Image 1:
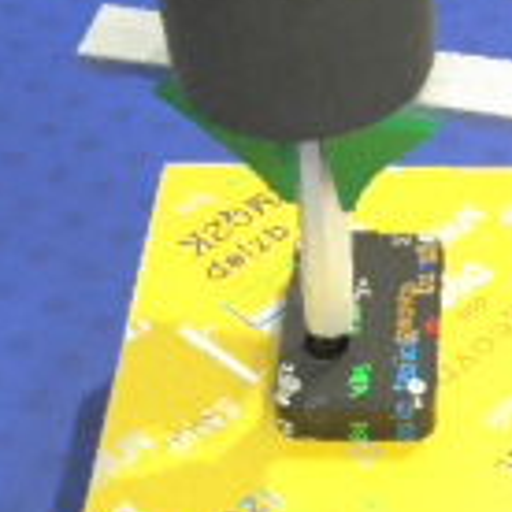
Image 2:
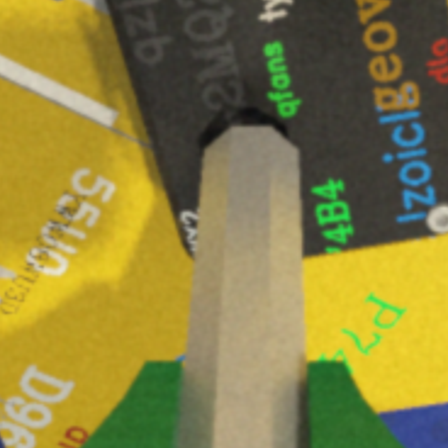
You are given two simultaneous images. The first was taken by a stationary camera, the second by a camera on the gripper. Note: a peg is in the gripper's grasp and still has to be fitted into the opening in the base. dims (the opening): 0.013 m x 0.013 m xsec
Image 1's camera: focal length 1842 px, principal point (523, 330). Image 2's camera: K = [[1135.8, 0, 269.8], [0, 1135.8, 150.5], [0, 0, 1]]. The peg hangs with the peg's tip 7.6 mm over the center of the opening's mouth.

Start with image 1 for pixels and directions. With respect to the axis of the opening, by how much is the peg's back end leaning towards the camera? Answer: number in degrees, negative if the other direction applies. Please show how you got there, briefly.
If it were straight, the peg would be seen about 47° from end-on
It's seen about 47° from end-on
Its back end leans 47 - 47 = 0°
Final answer: 0
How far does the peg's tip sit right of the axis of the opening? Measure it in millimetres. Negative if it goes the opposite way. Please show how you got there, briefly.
Leading end at (330, 320), opening at (326, 343)
Gap along the axis ≈ 7.6 mm
Pushed straight in, it lands at (331, 340)
Its miss has a component of 5.7 px right
Scale that way ≈ 3.59 px/mm
Offset = 5.7 / 3.59 = 1.6 mm
Final answer: +1.6
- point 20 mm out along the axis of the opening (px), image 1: (322, 291)
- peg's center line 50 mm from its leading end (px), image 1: (320, 180)
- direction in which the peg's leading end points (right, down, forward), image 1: [-0.02, 0.72, 0.69]
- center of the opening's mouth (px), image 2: (244, 148)
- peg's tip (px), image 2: (251, 166)
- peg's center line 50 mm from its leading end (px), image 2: (244, 441)
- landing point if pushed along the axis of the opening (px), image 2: (252, 137)
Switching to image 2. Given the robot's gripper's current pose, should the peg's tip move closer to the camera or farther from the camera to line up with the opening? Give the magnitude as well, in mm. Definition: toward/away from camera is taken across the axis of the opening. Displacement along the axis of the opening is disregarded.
farther, 1.8 mm
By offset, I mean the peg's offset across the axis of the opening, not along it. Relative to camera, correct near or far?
Far
